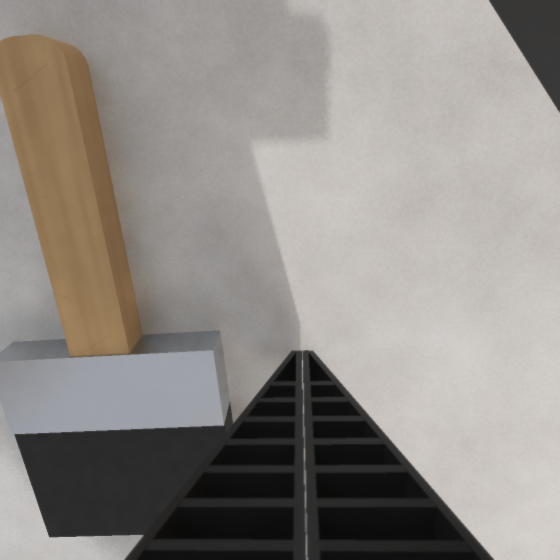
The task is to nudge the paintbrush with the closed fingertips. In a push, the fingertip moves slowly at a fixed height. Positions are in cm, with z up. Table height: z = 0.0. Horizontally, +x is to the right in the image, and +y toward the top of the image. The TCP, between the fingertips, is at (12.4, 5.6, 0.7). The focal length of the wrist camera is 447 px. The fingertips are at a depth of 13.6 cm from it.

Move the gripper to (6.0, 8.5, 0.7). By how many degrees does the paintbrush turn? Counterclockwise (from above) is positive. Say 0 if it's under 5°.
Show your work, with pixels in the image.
The push goes from (302, 369) to (79, 278).
In the image, it goes mostly left.
The center of mass is at (115, 378).
The push's line passes above the center of mass.
Pushing left, above the center of mass, turns it counterclockwise.
Answer: 33
